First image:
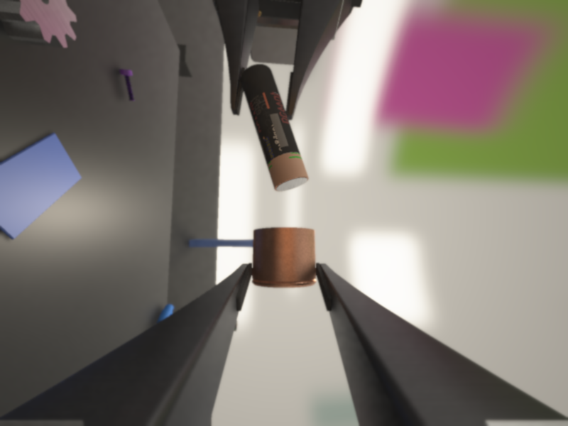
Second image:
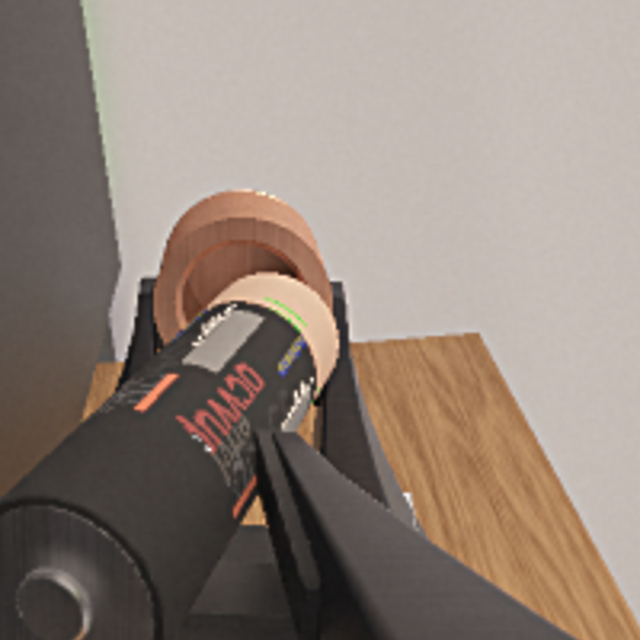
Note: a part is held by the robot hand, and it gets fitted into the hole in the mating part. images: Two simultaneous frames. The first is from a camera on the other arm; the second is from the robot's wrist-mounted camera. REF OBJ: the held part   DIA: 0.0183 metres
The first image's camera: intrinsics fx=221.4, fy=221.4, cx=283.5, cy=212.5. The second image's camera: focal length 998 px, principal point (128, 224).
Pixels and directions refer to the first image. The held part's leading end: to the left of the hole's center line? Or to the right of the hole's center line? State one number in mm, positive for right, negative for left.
+4
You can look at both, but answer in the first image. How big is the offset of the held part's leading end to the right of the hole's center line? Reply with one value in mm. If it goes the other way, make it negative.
+4
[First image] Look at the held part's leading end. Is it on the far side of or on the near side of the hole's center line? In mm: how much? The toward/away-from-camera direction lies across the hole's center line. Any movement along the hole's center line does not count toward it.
3 mm to the far side
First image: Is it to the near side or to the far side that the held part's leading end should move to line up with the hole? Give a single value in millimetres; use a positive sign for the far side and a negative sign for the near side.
-3
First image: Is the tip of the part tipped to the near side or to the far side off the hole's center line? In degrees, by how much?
1 degree to the far side
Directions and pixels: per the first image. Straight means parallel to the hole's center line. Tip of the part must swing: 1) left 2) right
1
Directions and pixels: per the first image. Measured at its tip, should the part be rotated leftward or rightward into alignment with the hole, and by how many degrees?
Leftward, 17°
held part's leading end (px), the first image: (291, 184)
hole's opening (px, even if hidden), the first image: (284, 230)
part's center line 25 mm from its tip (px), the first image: (277, 141)
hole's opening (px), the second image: (242, 304)
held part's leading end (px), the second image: (272, 336)
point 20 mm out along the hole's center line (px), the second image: (243, 346)
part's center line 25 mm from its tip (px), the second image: (215, 407)
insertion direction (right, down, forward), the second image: [0.10, -0.22, 0.97]
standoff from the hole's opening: 24 mm
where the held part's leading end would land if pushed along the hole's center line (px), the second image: (267, 287)
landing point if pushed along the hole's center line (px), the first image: (292, 231)
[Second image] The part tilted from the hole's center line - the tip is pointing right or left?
right
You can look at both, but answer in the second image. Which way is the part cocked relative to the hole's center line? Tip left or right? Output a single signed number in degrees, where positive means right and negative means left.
+17
